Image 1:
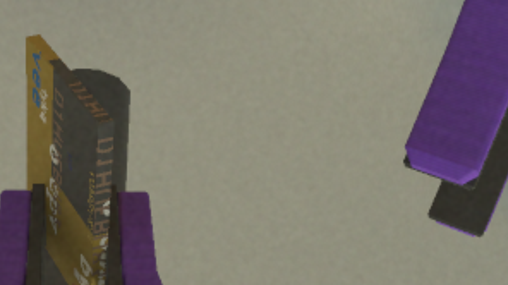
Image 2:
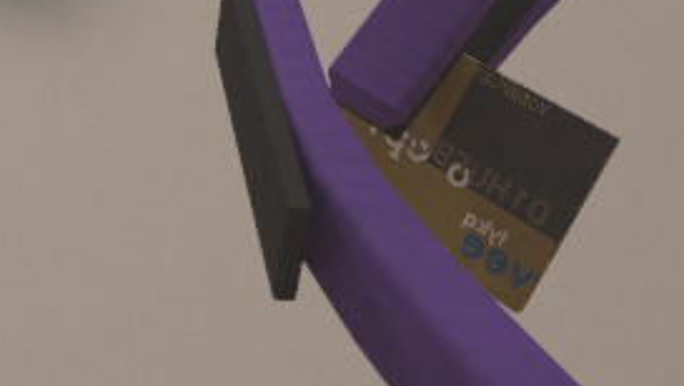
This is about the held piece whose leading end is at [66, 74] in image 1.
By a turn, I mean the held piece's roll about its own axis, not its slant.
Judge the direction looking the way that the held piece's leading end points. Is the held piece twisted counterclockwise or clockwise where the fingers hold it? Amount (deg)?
23.6° clockwise
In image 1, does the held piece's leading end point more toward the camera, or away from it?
toward
